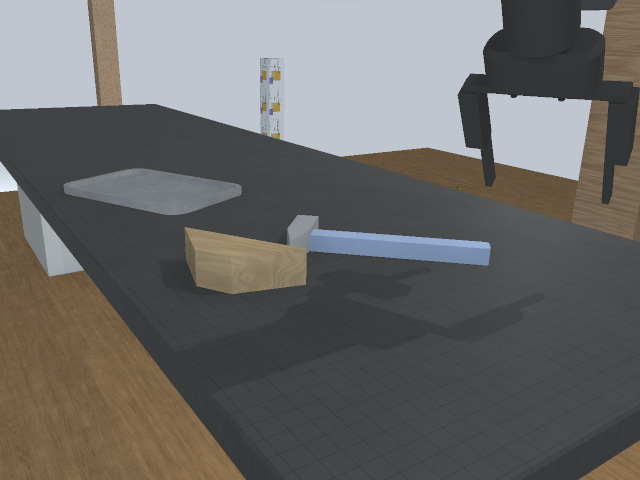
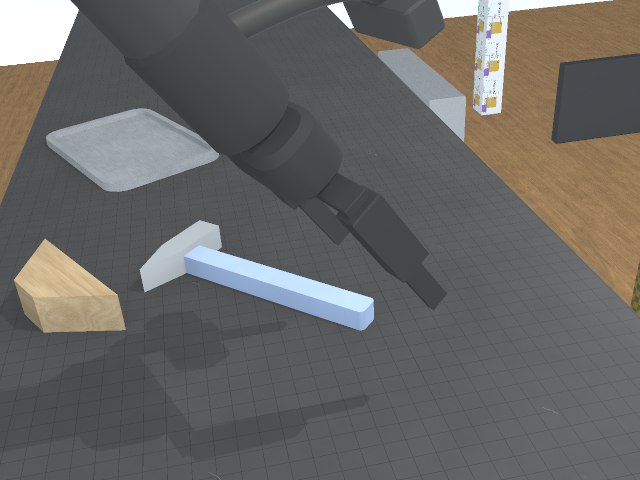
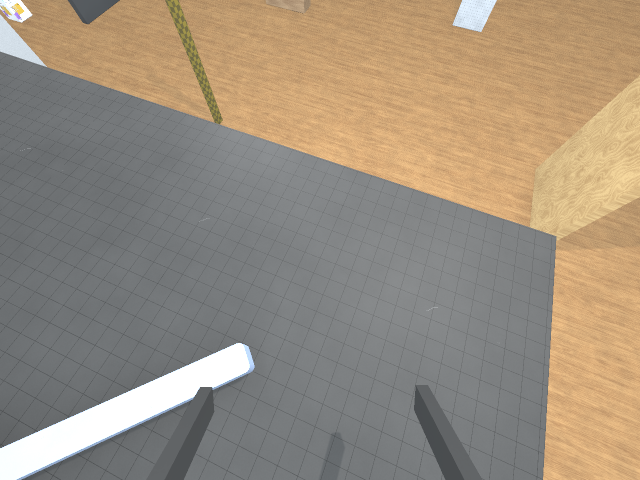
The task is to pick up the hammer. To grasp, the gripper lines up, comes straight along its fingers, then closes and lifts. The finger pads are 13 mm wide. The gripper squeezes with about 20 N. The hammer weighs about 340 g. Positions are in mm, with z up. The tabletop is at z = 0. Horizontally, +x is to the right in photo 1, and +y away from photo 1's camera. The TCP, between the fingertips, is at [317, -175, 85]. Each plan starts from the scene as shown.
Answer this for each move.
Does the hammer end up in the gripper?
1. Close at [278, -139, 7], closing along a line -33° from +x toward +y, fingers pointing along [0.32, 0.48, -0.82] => No
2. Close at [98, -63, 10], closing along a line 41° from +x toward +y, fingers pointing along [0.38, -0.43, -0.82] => No
